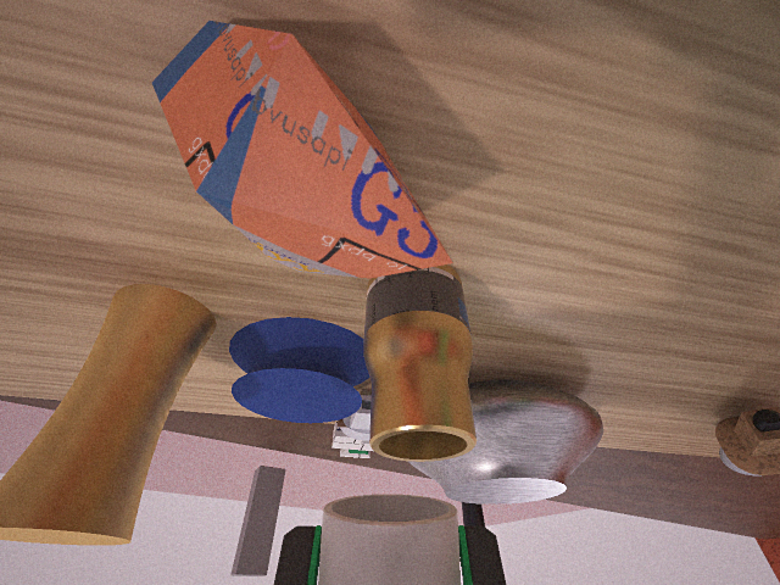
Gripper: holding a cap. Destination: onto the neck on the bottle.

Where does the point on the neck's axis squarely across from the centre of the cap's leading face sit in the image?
(425, 500)
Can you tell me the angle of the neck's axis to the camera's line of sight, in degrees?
73°
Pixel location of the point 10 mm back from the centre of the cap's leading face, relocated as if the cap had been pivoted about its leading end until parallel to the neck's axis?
(390, 554)
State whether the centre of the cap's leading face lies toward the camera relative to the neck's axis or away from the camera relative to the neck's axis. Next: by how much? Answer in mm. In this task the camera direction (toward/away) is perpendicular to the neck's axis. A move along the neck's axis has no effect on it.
away, 7 mm
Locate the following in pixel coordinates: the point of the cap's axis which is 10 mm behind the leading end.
(389, 553)
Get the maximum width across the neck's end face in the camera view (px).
103 px
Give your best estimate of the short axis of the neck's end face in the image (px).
33 px
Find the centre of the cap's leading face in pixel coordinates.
(390, 506)
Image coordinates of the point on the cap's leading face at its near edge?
(386, 524)
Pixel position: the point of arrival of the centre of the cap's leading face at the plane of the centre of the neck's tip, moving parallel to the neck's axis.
(390, 454)
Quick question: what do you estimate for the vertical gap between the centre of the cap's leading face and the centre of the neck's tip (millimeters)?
12 mm
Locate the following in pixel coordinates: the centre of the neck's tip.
(422, 446)
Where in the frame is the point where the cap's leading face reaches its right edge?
(456, 507)
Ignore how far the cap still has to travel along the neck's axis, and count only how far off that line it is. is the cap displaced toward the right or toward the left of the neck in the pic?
toward the left
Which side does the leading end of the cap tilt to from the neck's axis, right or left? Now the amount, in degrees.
right, 1°
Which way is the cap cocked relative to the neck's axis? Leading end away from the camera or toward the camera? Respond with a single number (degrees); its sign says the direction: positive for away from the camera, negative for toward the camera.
-20
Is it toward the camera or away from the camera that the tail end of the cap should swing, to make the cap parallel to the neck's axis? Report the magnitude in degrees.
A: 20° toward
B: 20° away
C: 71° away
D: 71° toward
A
